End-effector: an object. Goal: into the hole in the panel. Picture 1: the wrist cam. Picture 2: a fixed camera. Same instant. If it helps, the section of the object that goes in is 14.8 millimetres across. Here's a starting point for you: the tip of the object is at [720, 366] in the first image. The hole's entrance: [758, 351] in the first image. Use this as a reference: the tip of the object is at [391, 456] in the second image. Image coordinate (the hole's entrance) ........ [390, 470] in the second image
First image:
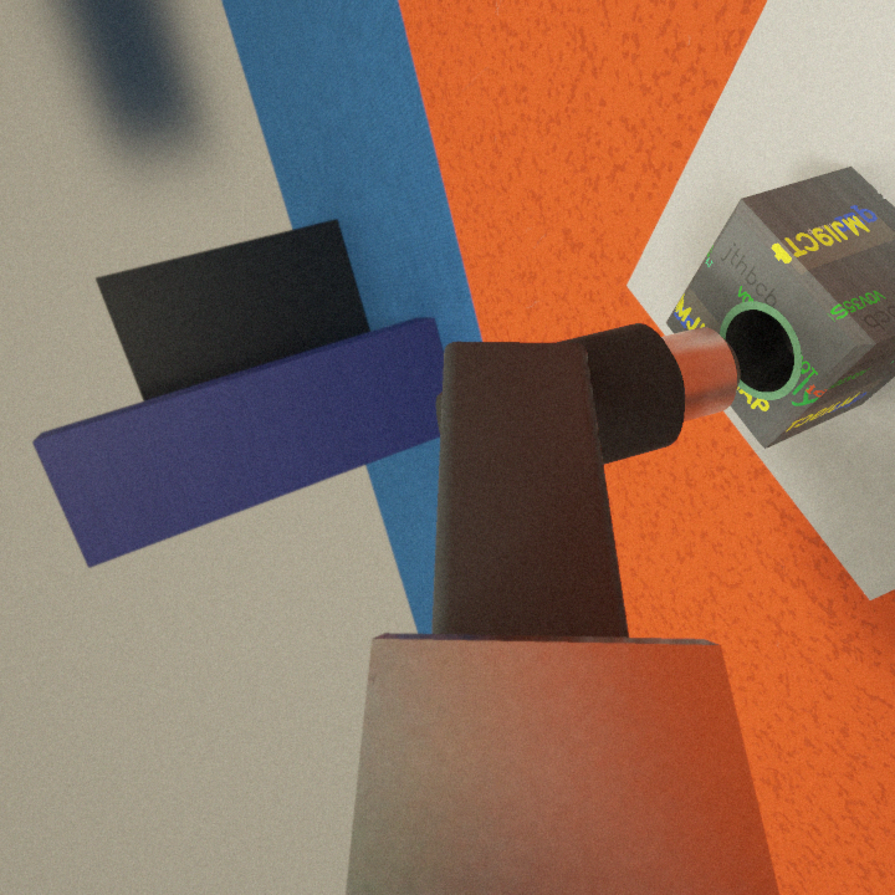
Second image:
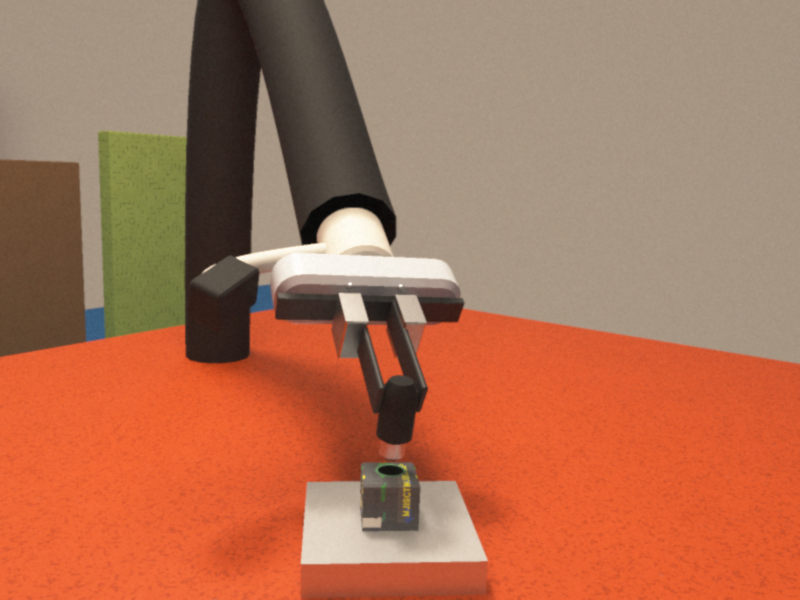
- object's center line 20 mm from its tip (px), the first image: [615, 394]
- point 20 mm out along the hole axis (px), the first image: [669, 386]
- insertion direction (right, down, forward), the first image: [0.88, -0.33, 0.33]
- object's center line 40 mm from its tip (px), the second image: [399, 394]
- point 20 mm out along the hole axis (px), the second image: [391, 438]
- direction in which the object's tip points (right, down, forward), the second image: [-0.12, 0.94, 0.31]
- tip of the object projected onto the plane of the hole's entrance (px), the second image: [390, 470]
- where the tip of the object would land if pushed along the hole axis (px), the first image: [758, 352]
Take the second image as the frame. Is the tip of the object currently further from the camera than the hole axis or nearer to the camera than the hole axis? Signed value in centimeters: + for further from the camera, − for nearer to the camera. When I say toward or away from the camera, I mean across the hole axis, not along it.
0.01
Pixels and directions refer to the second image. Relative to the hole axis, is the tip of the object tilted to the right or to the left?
left
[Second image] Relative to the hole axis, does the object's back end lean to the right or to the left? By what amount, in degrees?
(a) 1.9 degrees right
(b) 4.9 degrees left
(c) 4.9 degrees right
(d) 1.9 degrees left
c
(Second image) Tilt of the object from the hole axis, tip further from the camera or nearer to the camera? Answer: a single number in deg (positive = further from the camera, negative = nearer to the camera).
8.0
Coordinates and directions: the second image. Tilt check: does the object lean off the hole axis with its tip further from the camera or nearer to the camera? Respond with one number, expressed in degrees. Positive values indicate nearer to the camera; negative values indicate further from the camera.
-8.0
